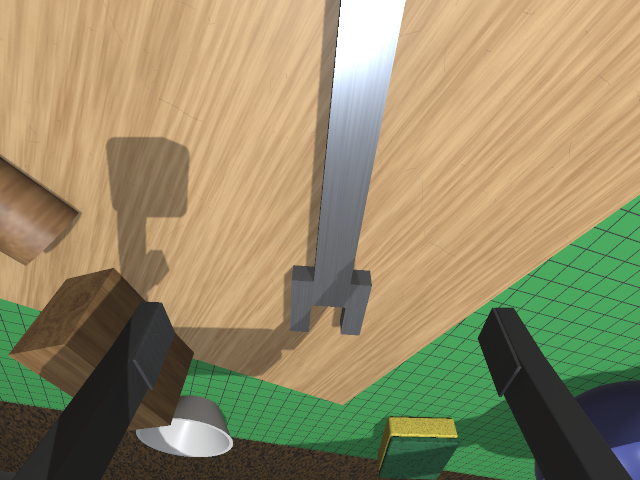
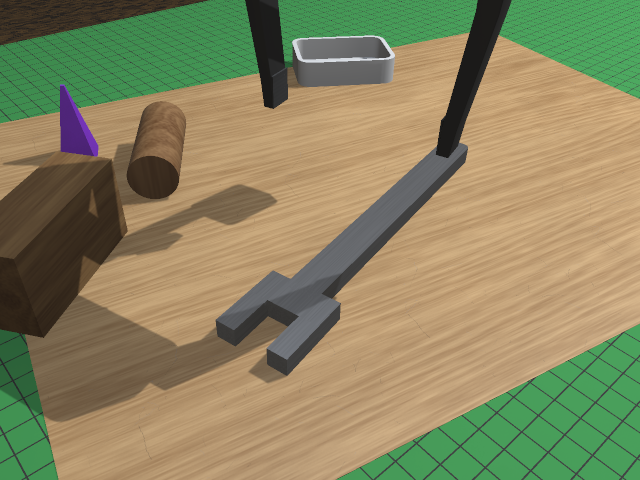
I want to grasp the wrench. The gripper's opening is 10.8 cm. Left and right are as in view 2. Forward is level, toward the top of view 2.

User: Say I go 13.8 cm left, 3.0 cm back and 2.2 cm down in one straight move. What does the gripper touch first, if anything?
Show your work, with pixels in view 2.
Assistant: Path of the gripper's tip: [356, 125] to [119, 179]
Height above the table: 9.2 cm to 7.0 cm
Nothing is in the way.
Answer: Nothing
